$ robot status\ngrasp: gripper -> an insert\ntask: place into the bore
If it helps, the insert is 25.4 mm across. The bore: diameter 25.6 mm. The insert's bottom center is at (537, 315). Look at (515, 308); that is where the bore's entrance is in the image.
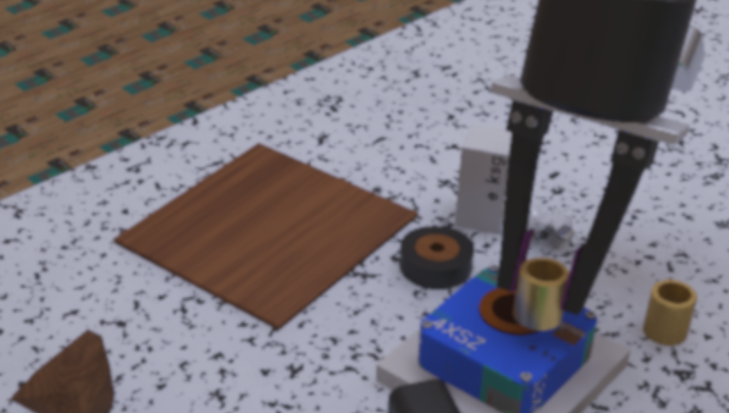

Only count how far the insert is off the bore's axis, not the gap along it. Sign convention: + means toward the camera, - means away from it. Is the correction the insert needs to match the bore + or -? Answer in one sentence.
The correction is -.
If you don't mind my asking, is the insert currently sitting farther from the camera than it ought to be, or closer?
closer
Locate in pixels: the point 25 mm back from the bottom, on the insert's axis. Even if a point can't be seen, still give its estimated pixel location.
(543, 276)
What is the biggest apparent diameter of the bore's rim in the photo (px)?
48 px
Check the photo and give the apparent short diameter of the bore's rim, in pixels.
30 px
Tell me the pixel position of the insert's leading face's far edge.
(539, 300)
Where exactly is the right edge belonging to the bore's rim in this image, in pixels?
(539, 312)
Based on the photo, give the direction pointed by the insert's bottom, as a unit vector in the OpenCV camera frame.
[-0.01, 0.80, 0.60]
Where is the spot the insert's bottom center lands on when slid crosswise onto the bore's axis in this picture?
(517, 294)
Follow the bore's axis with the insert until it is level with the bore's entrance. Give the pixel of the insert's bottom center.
(535, 329)
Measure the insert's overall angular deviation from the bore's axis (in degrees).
3°
